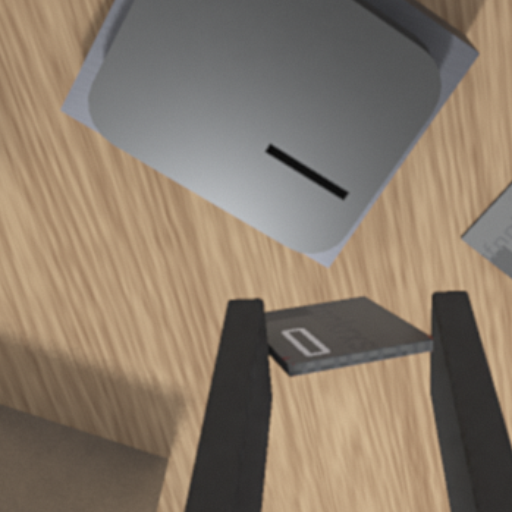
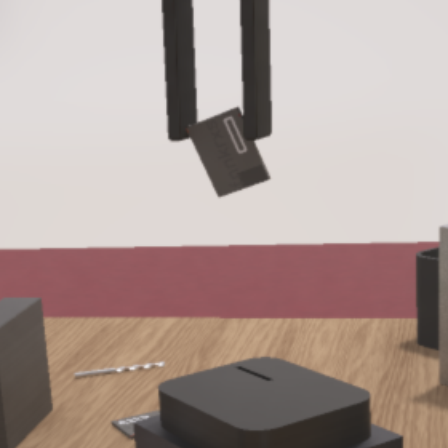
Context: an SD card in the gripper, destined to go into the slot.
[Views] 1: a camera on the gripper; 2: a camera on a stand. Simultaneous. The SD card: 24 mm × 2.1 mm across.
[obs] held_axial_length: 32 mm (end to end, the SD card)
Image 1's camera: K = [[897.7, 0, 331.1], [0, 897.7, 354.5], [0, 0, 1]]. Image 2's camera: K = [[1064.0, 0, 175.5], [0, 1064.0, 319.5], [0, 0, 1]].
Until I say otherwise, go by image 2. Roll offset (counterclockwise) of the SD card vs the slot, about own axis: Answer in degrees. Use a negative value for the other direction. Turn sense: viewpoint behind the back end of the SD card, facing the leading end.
35
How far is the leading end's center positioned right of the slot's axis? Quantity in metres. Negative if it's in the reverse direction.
0.000
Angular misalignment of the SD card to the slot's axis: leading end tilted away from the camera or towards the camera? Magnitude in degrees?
Away, 6°
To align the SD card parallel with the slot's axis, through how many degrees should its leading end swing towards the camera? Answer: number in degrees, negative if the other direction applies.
6
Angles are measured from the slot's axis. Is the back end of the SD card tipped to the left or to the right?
left
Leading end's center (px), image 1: [304, 310]
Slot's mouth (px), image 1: [307, 172]
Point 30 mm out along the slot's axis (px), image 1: [306, 213]
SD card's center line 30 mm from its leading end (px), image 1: [359, 354]
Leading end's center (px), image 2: [244, 188]
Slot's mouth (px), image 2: [253, 373]
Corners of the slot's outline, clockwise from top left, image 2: [234, 367], [239, 366], [273, 379], [268, 381]
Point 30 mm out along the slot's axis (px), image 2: [250, 305]
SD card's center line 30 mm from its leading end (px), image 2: [213, 121]
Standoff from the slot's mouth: 0.080 m
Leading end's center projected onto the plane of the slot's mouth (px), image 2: [253, 373]
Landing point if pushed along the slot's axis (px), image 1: [307, 172]
